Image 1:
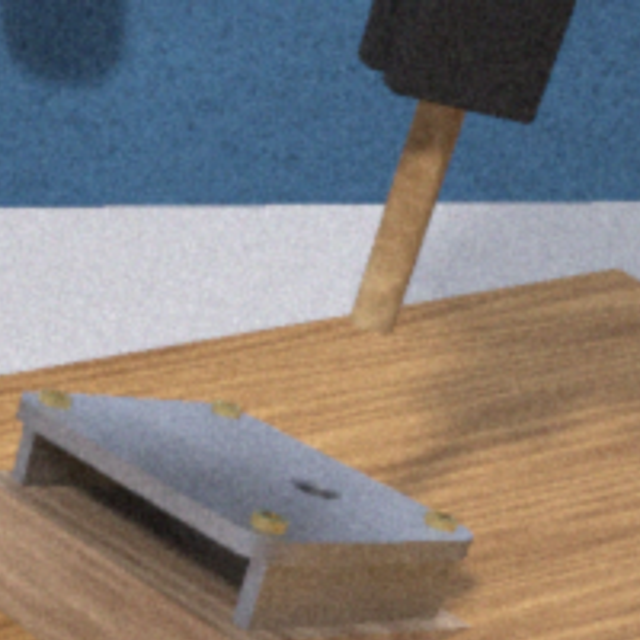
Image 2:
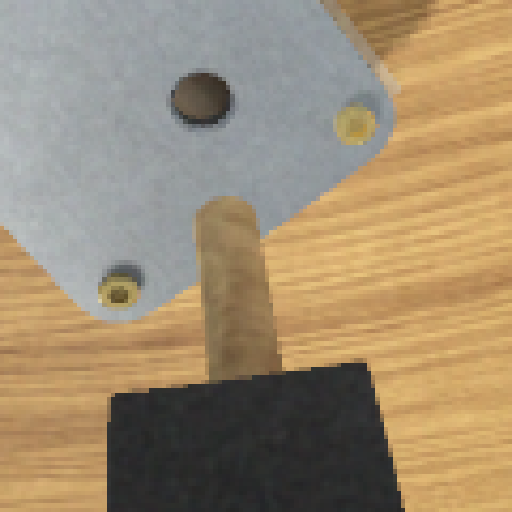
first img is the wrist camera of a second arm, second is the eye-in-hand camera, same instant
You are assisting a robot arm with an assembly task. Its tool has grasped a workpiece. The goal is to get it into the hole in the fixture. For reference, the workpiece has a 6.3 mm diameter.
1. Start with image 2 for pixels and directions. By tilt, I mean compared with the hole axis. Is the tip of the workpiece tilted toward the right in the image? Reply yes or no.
yes

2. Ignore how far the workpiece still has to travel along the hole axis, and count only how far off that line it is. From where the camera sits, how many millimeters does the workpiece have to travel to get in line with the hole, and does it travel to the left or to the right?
0.8 mm, to the right

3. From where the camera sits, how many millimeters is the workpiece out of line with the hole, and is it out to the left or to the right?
0.8 mm, to the left

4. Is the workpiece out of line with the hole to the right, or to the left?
left

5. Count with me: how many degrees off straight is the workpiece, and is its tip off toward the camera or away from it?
8 degrees, toward the camera.

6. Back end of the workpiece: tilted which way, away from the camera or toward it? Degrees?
Away from the camera, 8°

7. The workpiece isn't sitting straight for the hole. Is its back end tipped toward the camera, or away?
Away

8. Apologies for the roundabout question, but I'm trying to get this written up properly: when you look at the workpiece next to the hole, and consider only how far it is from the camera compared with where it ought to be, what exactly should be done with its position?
Move it closer to the camera

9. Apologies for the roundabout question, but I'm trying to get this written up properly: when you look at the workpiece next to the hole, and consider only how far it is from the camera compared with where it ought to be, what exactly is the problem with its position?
It's too far from the camera
